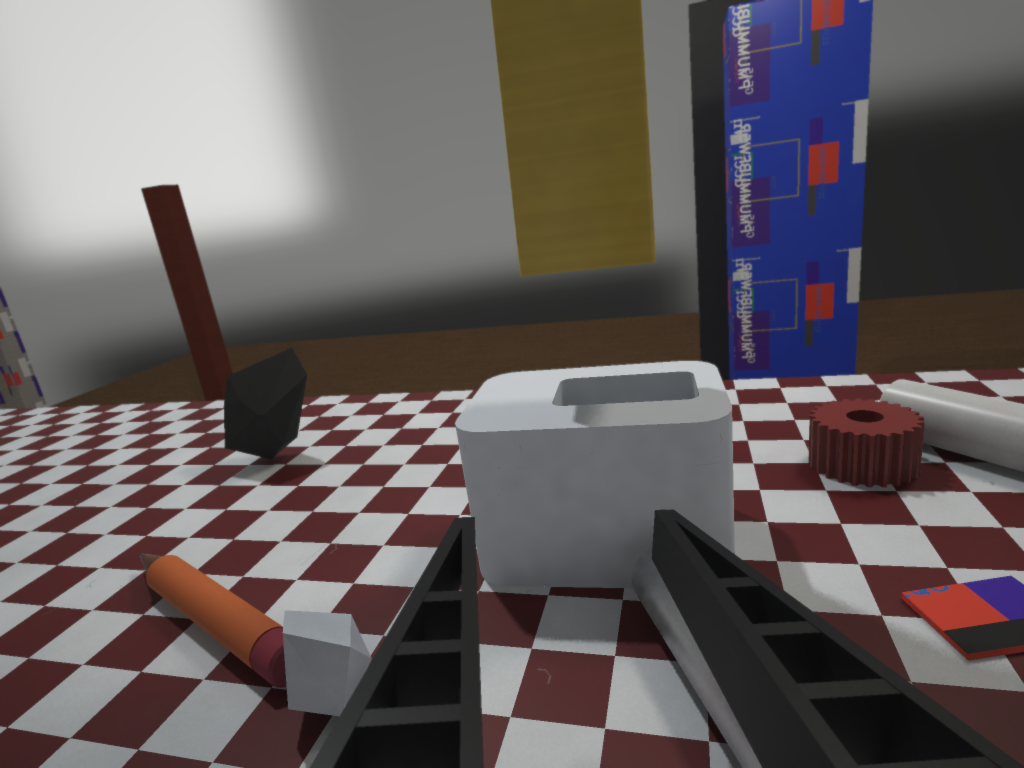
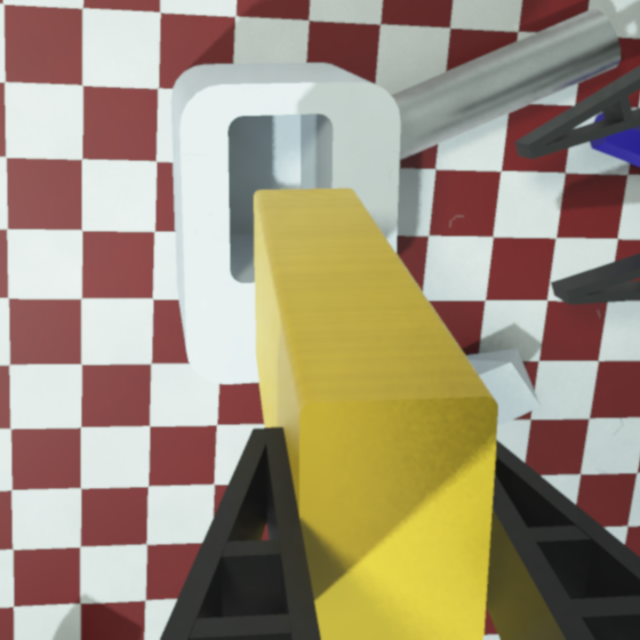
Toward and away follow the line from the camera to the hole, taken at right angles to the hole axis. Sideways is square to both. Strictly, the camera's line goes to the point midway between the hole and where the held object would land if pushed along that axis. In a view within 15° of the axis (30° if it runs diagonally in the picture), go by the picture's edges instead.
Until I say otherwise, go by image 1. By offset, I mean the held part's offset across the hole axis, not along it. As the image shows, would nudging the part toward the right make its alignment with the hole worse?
No
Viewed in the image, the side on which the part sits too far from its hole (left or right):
Left
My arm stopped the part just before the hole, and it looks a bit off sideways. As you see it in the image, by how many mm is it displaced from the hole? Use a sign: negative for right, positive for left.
+8.1 mm
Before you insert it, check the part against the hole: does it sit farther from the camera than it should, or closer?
Farther
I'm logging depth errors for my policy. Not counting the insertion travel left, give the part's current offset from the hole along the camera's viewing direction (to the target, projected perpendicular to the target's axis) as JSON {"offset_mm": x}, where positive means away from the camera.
{"offset_mm": 1.5}
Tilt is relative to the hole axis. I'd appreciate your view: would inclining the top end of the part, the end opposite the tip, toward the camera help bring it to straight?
Yes
